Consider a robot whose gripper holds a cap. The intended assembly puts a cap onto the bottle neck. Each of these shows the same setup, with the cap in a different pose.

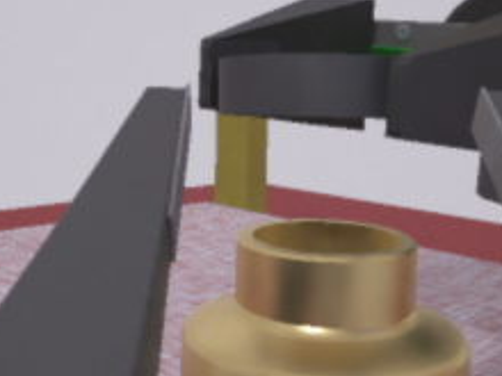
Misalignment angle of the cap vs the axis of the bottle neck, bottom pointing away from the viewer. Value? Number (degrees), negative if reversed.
-3
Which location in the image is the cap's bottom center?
(318, 117)
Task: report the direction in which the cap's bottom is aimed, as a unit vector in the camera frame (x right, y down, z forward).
[-0.02, 1.00, 0.05]

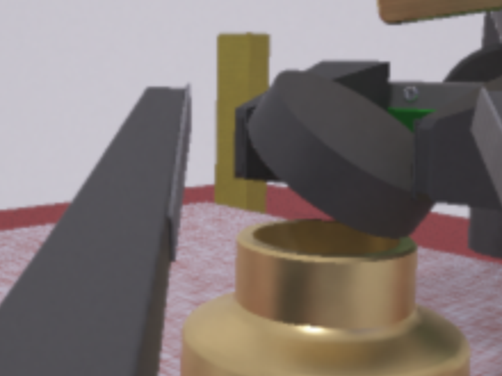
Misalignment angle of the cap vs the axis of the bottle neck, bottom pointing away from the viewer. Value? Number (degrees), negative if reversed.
18
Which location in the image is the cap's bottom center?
(332, 170)
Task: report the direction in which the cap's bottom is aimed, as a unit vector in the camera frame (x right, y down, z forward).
[-0.48, 0.77, 0.42]

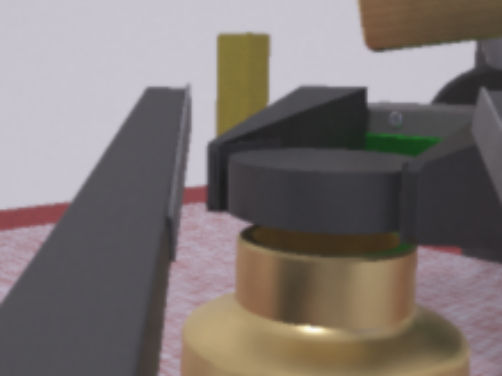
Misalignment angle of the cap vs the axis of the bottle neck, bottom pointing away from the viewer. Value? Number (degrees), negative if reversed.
0
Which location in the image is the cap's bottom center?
(326, 213)
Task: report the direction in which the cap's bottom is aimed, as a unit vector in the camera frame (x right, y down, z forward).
[-0.02, 0.99, 0.10]

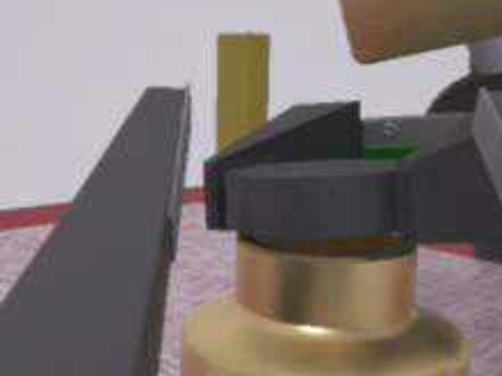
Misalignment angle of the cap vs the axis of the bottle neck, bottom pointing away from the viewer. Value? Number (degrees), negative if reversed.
-3
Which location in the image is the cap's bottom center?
(325, 221)
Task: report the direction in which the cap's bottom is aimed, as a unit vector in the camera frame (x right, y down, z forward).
[0.06, 1.00, 0.05]

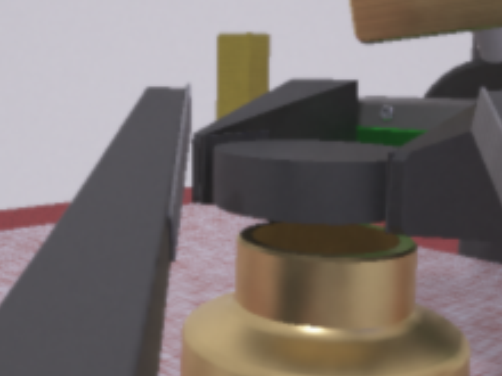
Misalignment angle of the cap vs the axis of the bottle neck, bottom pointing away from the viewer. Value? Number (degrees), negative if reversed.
0
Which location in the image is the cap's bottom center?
(312, 204)
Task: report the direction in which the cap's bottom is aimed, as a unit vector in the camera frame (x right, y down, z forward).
[-0.02, 0.99, 0.10]

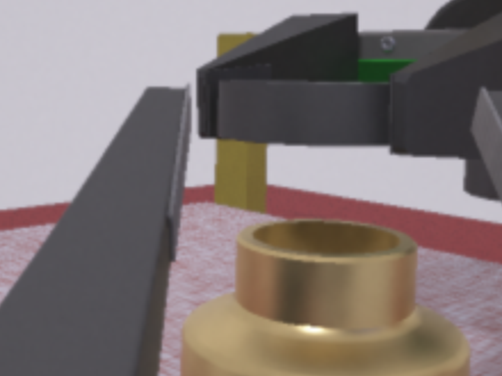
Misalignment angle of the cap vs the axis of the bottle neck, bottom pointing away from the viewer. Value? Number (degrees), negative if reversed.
0
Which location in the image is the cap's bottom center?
(316, 137)
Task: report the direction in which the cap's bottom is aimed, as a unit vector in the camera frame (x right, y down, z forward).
[-0.02, 0.99, 0.10]

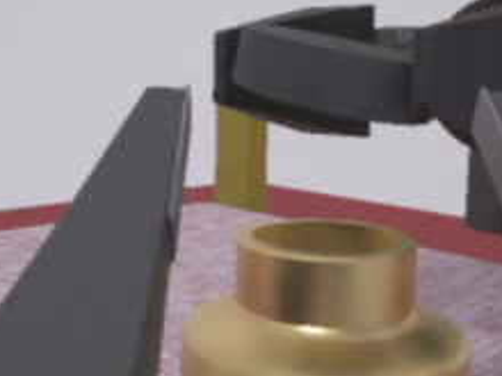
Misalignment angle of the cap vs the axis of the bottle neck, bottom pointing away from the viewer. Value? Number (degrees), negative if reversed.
6
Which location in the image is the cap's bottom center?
(330, 98)
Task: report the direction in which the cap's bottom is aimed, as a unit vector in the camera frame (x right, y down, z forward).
[-0.19, 0.95, 0.23]

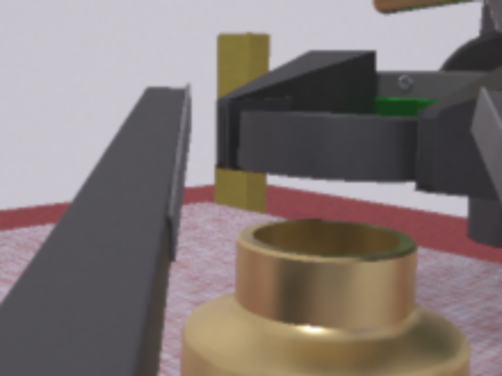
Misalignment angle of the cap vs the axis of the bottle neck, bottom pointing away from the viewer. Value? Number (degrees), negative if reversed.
-2
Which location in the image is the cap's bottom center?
(338, 170)
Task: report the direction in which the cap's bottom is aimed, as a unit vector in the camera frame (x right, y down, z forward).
[-0.04, 1.00, 0.07]
